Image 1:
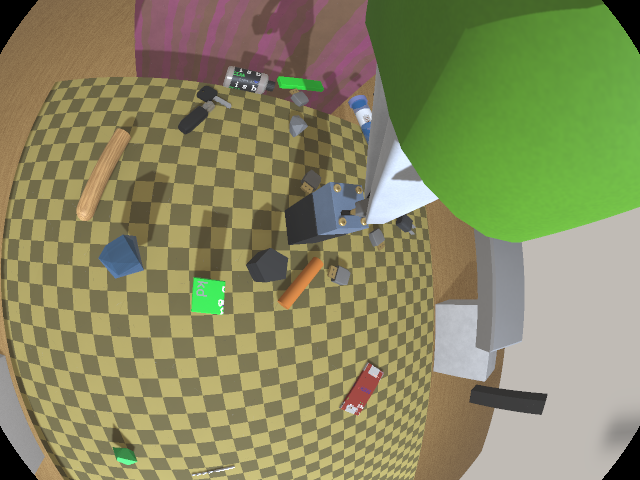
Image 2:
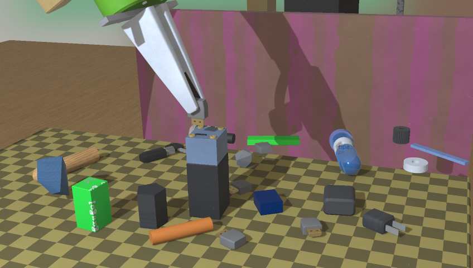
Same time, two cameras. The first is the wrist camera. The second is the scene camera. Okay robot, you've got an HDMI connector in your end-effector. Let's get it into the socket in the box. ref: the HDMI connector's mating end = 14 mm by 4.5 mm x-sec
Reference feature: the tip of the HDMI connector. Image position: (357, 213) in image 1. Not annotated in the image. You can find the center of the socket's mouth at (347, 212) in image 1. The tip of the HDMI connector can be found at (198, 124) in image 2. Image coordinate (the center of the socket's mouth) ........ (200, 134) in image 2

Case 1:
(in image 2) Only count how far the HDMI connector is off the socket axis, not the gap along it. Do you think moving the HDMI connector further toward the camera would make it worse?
Yes
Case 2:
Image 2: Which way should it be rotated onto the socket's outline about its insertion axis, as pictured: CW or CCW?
CCW
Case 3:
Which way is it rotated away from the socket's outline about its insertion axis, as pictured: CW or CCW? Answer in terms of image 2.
CW
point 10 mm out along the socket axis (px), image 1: (355, 209)
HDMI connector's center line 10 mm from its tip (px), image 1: (366, 210)
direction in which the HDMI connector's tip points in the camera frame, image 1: [-0.54, 0.09, 0.84]
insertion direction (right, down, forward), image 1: [-0.52, 0.15, 0.84]
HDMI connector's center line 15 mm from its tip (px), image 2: (197, 111)
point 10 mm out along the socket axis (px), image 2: (200, 125)
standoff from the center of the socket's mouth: 12 mm
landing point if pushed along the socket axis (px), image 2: (199, 135)
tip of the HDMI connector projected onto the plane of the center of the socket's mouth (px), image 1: (347, 216)
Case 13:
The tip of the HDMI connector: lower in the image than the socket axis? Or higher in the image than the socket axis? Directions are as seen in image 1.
lower
